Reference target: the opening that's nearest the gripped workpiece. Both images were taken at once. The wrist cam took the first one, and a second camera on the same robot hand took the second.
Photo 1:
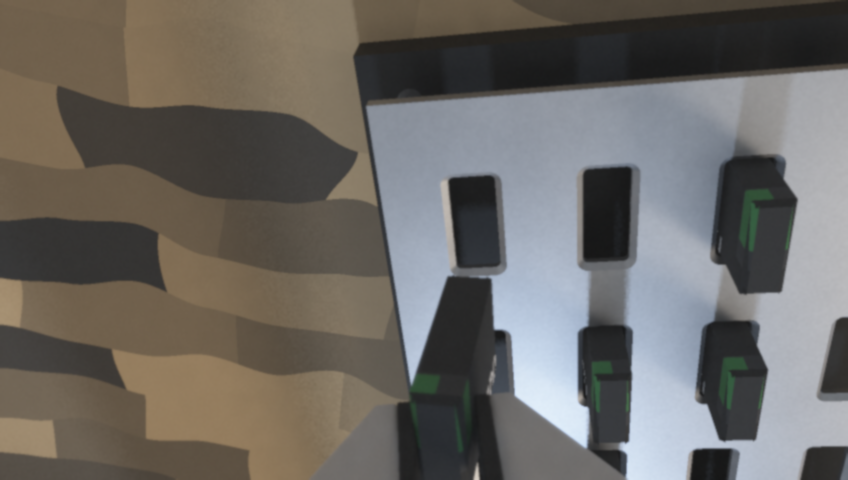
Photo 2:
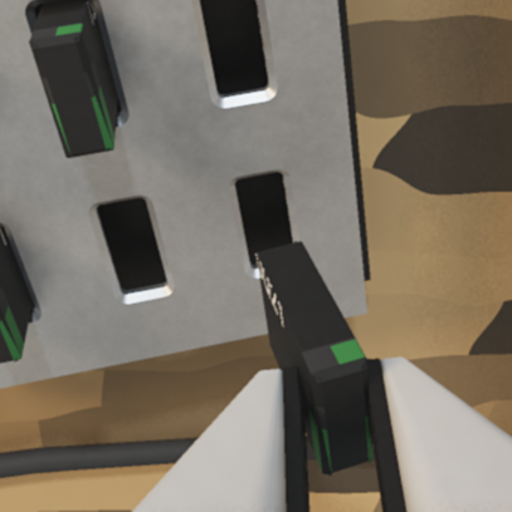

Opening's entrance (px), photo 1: (474, 226)
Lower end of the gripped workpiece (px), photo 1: (473, 320)
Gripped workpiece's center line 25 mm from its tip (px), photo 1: (444, 434)
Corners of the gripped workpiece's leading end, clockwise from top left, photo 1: (450, 274), (490, 276), (494, 363), (457, 360)
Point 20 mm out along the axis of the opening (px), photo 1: (472, 289)
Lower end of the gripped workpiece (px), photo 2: (283, 291)
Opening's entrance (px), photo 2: (267, 225)
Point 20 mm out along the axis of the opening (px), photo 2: (283, 293)
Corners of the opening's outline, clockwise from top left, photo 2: (234, 183), (283, 174), (297, 265), (251, 274)
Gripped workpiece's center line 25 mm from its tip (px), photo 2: (338, 406)
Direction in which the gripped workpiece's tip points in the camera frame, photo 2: [-0.30, -0.49, 0.82]
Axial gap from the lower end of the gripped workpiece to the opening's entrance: 23.7 mm
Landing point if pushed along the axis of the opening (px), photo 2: (264, 210)
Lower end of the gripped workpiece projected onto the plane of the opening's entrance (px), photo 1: (476, 242)
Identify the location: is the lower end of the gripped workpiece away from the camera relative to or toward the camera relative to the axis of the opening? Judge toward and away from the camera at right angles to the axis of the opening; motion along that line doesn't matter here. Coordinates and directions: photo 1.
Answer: Away
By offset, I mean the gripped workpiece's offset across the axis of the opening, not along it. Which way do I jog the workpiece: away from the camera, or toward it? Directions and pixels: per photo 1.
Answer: toward
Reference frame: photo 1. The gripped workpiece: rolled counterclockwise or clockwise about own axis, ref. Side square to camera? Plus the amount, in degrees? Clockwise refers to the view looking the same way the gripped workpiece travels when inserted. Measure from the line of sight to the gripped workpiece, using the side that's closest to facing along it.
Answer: Counterclockwise, 14°
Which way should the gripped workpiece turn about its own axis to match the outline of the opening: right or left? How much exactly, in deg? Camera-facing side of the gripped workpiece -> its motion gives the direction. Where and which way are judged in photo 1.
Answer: Left, 1°
